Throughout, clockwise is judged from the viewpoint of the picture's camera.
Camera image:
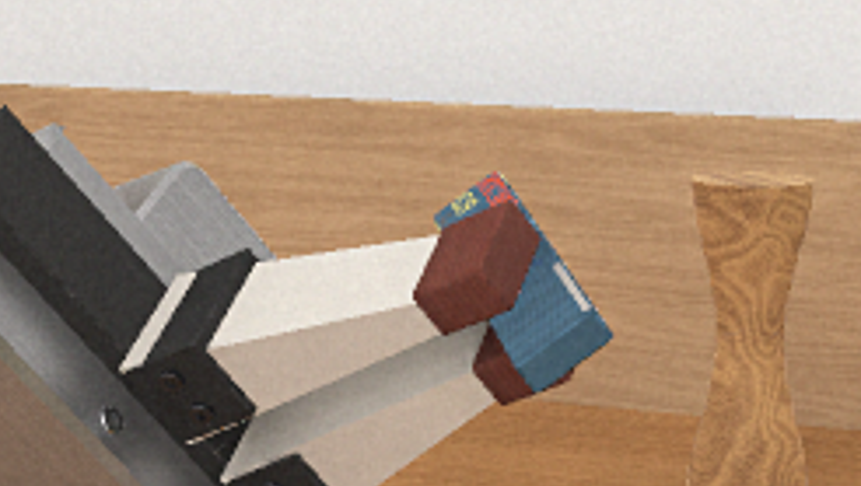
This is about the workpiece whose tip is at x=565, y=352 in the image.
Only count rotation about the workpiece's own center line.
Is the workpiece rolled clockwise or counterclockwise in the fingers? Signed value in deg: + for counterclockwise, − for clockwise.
-1.1
